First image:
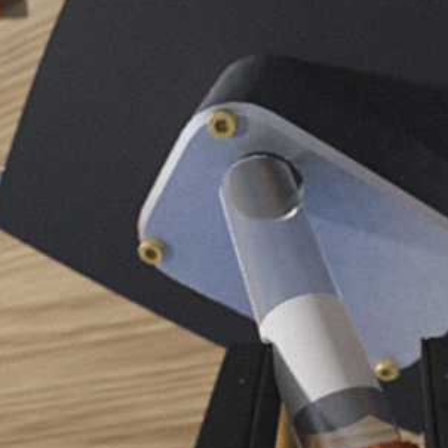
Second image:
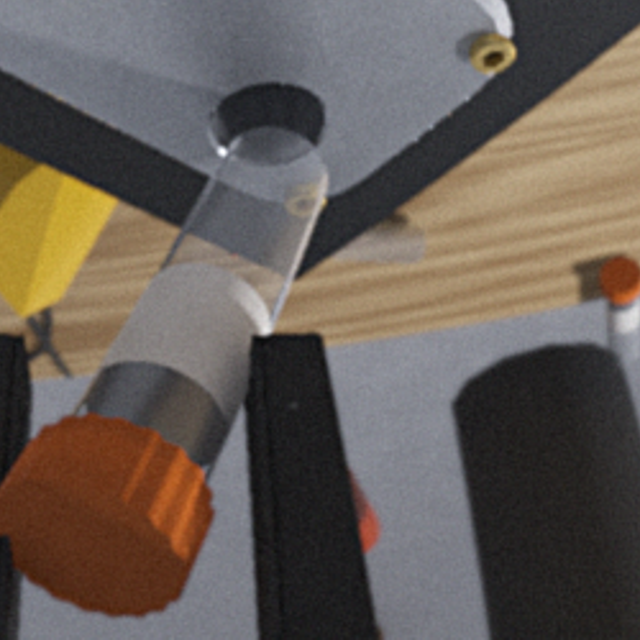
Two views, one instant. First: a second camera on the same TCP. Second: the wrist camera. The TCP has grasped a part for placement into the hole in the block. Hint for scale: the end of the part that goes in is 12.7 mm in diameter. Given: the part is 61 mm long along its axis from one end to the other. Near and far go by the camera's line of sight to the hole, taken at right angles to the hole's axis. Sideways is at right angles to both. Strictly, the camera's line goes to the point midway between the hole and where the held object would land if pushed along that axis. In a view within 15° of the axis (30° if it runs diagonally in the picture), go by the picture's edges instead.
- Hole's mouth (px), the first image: (265, 187)
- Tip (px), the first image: (254, 181)
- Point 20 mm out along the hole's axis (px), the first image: (247, 250)
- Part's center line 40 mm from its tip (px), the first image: (326, 381)
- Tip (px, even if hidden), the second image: (276, 170)
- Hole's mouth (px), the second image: (268, 126)
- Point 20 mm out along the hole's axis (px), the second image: (284, 262)
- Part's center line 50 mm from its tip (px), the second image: (133, 460)
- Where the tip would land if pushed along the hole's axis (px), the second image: (273, 146)
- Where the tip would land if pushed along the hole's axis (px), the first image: (258, 170)
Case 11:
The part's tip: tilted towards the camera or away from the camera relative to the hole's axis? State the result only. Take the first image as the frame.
Towards
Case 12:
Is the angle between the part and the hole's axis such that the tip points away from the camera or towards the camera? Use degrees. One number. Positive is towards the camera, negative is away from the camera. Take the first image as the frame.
+9
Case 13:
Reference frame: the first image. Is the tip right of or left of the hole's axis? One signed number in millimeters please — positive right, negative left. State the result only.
-2.3
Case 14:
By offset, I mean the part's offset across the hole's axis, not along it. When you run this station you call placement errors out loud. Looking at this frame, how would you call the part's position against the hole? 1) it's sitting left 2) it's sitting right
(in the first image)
1
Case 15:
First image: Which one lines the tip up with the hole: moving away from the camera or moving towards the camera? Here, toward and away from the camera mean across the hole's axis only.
Away
